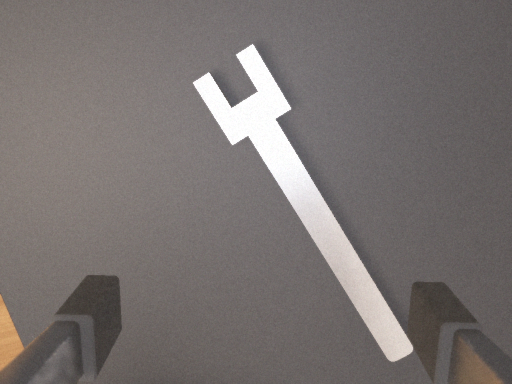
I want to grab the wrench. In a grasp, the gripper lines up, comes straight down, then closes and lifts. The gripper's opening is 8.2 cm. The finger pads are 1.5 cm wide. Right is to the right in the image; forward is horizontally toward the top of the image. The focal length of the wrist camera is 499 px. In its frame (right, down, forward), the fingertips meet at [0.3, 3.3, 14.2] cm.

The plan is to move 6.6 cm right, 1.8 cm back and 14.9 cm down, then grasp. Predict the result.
A finger hits the wrench on the way in.

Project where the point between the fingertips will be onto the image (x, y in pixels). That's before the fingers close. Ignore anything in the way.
[376, 216]

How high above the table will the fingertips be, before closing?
0.4 cm

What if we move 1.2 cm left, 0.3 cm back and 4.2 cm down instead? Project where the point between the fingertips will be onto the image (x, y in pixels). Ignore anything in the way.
[229, 260]
